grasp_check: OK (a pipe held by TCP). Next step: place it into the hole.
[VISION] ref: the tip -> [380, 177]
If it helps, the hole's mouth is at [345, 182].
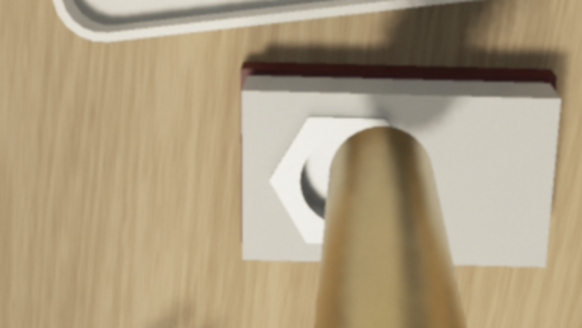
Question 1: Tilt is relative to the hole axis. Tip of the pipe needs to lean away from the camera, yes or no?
No
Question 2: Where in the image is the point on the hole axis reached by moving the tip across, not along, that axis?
[346, 235]
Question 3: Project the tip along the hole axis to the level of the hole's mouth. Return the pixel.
[376, 130]
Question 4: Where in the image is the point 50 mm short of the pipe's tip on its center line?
[384, 242]
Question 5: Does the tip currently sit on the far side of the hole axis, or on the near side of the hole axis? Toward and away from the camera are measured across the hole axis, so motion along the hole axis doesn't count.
Near side
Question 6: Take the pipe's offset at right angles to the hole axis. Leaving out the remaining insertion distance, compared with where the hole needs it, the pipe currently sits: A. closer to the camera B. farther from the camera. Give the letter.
A
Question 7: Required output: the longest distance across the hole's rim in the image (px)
92 px
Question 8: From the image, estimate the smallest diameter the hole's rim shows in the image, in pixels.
87 px
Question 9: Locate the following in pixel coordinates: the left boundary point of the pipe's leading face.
[328, 179]
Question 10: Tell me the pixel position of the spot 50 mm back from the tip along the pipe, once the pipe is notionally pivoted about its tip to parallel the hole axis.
[388, 250]
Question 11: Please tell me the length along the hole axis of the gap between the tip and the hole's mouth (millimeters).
43.0 mm
